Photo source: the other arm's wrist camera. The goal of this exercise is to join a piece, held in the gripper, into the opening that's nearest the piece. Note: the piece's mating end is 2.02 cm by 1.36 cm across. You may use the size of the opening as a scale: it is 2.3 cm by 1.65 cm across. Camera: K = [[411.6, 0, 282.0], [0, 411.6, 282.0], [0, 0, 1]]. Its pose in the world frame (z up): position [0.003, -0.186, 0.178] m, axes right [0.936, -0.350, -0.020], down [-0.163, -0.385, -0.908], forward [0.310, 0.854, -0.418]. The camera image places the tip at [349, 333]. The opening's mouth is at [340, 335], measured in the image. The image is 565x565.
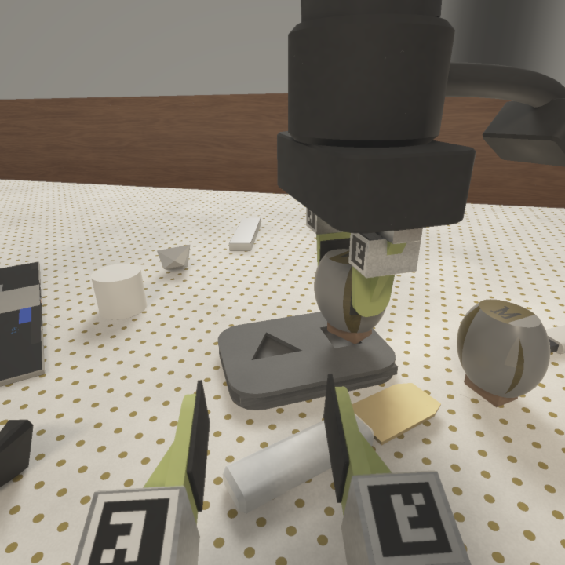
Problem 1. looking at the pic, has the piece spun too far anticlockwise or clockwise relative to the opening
anticlockwise
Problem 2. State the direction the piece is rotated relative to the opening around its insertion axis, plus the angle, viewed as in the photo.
counterclockwise, 25°
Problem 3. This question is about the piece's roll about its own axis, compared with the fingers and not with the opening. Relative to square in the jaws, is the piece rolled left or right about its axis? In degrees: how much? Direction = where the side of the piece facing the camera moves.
Right, 25°
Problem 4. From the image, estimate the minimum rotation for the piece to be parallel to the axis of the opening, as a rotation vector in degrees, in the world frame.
[2, 1, 0]
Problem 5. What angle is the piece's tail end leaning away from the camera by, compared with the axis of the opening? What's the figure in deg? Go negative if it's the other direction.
1
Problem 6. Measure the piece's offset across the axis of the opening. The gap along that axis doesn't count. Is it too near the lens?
Yes
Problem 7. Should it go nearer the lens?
No
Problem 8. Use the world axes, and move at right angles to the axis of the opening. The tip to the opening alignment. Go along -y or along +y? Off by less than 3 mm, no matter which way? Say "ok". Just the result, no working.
+y
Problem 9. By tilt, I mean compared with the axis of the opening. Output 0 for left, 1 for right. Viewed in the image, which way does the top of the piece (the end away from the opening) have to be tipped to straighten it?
1
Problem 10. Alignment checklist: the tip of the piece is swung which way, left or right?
right
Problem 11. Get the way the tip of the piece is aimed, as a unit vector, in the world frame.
[0.03, -0.03, -1.00]
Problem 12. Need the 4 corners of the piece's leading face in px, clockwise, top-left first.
[328, 331], [343, 323], [370, 335], [355, 344]
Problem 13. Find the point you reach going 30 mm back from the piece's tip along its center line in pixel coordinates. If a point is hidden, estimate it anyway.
[349, 283]
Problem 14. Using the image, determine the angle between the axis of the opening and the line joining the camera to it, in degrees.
58°
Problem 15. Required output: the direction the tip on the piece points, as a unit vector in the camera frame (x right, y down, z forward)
[0.05, 0.92, 0.40]
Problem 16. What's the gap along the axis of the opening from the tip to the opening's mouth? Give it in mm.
6 mm
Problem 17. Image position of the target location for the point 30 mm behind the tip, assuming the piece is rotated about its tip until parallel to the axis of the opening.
[352, 283]
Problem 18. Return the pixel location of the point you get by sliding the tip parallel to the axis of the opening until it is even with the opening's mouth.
[348, 342]
